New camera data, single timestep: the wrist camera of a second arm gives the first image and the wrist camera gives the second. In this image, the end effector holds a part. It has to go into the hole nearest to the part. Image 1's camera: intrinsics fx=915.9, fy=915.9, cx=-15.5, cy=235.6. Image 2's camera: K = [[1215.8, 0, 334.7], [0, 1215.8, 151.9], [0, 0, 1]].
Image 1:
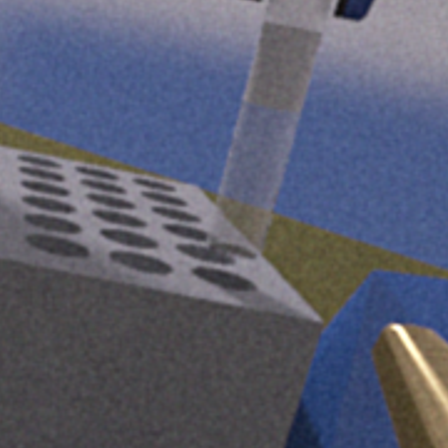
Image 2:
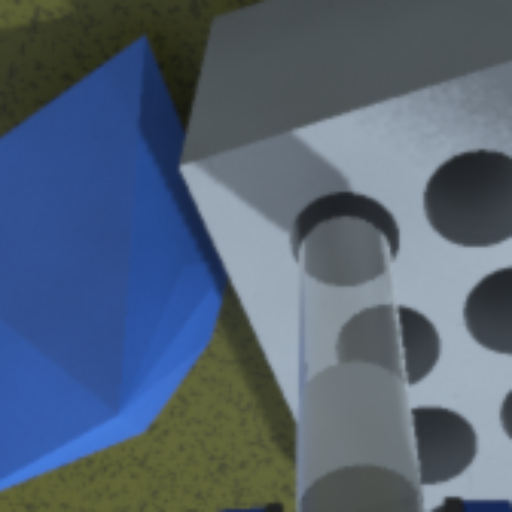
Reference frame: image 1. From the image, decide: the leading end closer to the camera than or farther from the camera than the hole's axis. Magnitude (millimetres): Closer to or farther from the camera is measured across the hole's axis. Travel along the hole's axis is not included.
Closer, 2.7 mm
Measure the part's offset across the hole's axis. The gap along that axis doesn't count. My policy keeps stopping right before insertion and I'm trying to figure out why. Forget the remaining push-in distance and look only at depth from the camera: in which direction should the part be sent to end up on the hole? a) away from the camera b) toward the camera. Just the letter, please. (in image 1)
a
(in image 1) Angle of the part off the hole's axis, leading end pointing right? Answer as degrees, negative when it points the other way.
1
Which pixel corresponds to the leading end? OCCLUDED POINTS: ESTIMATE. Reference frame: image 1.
[232, 250]
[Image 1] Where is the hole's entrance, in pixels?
[224, 278]
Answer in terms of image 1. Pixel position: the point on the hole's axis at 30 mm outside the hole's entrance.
[258, 161]
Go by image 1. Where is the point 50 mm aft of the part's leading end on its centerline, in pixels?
[288, 43]
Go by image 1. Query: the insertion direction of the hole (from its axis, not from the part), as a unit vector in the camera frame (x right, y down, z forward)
[-0.20, 0.94, 0.27]
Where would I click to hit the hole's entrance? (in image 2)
[344, 240]
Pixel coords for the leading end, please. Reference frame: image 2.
[344, 253]
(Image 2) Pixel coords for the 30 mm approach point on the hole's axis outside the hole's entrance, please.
[348, 361]
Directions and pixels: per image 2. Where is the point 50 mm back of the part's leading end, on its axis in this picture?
[359, 491]
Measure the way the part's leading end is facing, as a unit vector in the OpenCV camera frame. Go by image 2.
[-0.03, -0.43, 0.90]
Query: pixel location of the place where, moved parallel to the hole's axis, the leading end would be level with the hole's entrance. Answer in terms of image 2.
[343, 225]
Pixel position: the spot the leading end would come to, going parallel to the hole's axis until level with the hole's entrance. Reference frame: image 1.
[223, 281]
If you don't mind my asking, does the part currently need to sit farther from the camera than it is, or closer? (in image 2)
farther
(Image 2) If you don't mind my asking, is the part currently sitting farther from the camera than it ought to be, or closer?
closer
